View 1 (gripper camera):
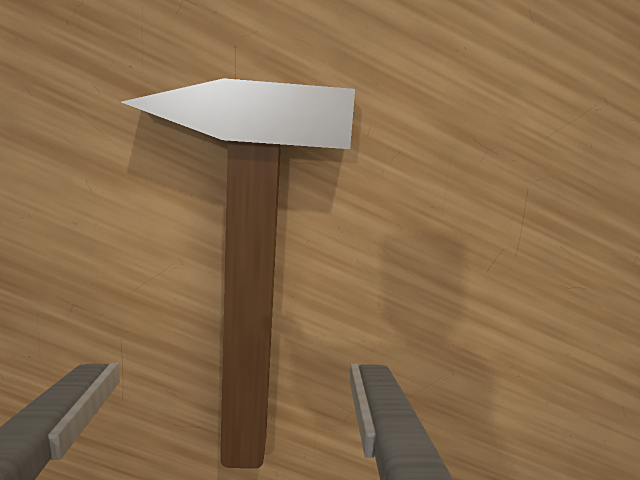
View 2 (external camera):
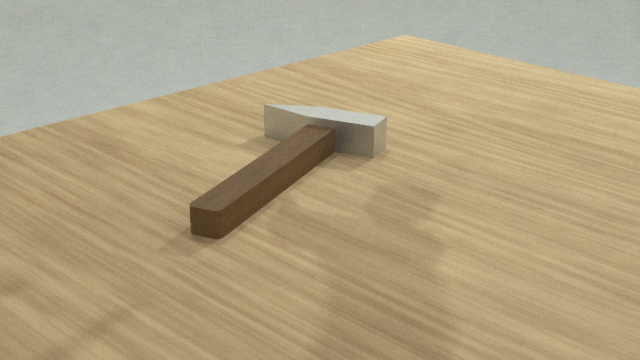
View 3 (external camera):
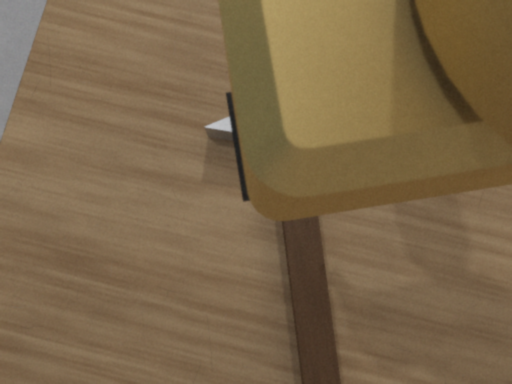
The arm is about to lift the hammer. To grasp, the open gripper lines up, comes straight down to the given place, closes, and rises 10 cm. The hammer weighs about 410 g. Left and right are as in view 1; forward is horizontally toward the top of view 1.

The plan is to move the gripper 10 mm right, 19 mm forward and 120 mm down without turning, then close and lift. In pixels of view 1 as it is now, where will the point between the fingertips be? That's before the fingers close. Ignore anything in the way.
(294, 203)

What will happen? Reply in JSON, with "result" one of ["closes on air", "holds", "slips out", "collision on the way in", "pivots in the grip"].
{"result": "collision on the way in"}

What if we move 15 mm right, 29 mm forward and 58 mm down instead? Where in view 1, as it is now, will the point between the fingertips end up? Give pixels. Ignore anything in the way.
(303, 197)

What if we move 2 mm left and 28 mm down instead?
(243, 319)

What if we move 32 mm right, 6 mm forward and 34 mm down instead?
(364, 289)
